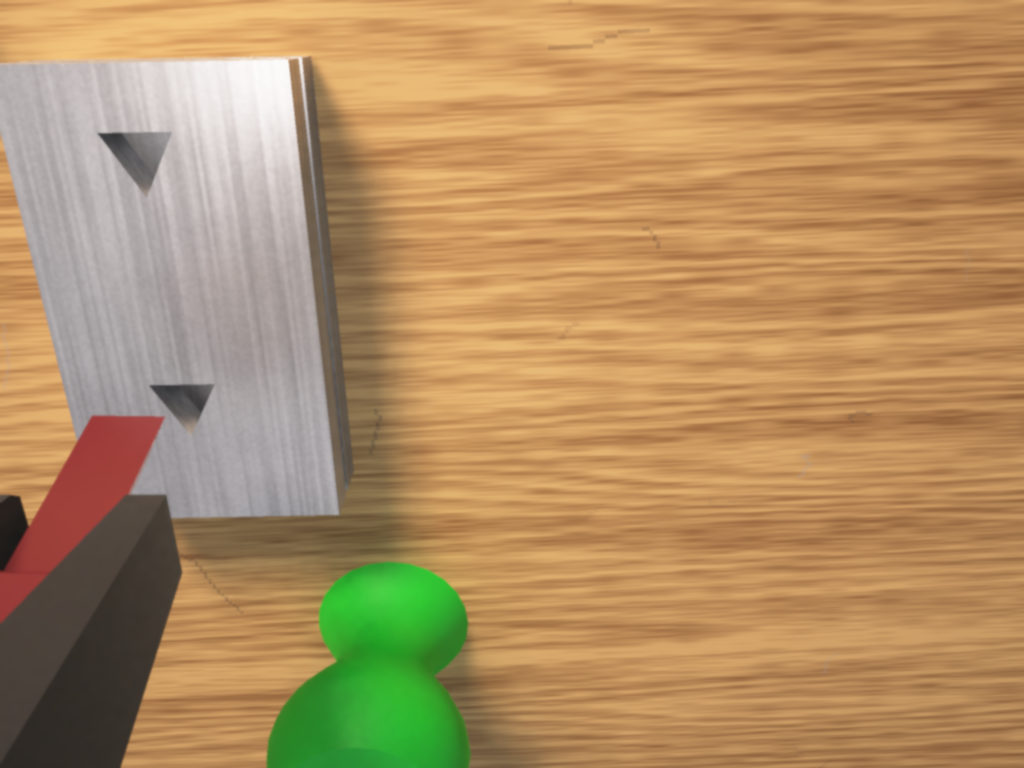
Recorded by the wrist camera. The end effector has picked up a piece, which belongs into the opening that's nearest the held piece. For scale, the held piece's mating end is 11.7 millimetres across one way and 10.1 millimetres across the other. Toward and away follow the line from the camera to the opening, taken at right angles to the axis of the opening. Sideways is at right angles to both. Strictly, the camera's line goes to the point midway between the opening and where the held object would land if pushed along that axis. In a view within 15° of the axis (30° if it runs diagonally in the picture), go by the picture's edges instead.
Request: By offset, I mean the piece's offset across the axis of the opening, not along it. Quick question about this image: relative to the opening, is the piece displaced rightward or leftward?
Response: It's displaced leftward.
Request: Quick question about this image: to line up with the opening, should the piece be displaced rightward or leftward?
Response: It should be displaced rightward.
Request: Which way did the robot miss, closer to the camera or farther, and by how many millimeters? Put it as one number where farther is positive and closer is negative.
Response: -3.2 mm
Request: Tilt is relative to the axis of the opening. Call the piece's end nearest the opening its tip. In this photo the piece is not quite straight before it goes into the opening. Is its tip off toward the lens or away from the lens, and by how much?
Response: Toward the lens, 15°
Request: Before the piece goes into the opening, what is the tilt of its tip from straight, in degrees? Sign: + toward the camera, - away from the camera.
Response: +15°
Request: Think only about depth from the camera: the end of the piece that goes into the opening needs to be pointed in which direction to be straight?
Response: Away from the camera
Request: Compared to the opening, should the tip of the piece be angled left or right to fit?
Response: Right.
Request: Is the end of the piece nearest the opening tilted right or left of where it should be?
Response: left
